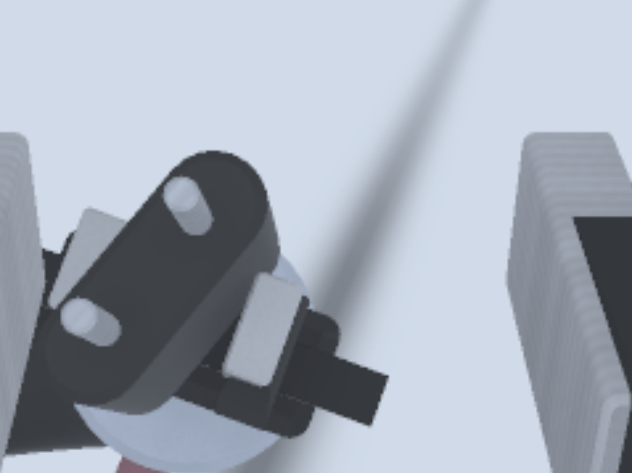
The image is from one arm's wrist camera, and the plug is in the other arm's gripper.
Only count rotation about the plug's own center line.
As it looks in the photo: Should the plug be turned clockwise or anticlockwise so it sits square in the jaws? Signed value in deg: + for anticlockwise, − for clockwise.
19

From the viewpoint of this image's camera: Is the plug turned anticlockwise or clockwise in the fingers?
clockwise

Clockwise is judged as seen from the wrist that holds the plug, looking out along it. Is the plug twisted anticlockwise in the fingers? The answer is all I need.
yes
